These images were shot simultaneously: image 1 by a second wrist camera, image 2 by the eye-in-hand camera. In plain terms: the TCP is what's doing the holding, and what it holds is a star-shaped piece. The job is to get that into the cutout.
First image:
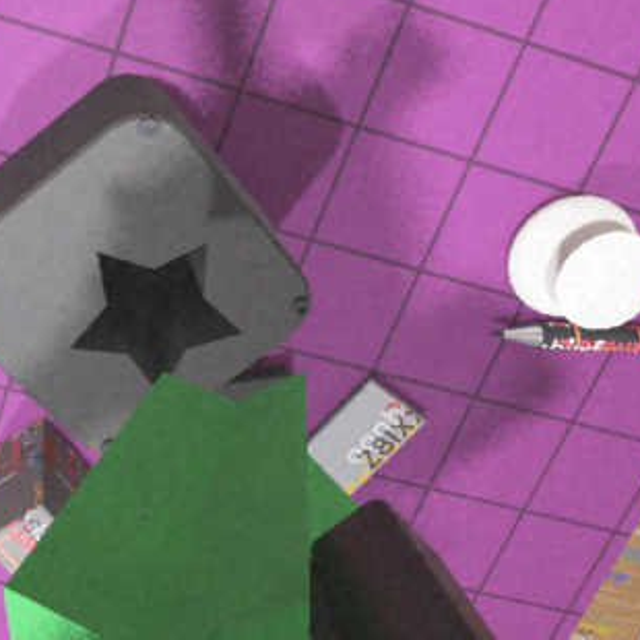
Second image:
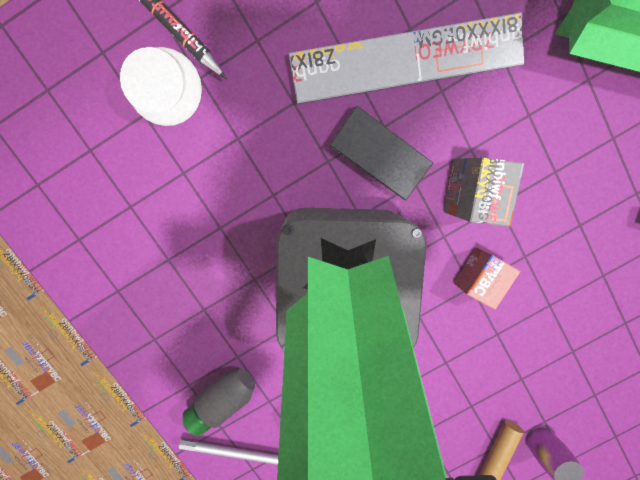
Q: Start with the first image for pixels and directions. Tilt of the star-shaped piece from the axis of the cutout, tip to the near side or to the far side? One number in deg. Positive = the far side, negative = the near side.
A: 23

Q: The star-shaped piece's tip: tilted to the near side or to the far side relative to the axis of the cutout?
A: far side

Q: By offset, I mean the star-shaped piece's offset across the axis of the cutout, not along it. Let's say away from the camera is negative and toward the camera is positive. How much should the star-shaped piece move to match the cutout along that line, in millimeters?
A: +4.6 mm

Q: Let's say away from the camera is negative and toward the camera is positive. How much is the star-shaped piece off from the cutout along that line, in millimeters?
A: -4.6 mm

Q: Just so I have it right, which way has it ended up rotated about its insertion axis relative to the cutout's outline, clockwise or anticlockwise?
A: Anticlockwise

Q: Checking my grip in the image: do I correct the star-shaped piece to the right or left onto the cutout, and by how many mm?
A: Left, 7.7 mm

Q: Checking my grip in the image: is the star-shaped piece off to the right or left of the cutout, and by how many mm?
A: Right, 7.7 mm
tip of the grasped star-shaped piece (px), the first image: (240, 469)
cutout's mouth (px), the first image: (155, 315)
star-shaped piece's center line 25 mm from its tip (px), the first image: (227, 527)
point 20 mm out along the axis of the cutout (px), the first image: (167, 361)
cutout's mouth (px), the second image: (346, 275)
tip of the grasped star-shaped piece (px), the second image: (345, 296)
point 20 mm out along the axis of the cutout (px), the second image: (351, 288)
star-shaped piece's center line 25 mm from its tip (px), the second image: (352, 358)
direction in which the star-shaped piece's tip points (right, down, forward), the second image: [-0.03, -0.61, 0.79]
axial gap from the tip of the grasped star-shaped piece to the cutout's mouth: 51.6 mm
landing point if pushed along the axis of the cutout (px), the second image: (336, 259)
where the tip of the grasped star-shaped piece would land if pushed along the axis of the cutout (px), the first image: (192, 323)

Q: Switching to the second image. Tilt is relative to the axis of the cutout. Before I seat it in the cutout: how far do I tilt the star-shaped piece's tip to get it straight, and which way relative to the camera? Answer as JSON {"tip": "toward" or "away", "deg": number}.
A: {"tip": "away", "deg": 25}

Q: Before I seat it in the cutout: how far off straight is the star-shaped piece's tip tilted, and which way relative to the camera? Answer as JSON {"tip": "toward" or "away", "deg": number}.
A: {"tip": "toward", "deg": 25}
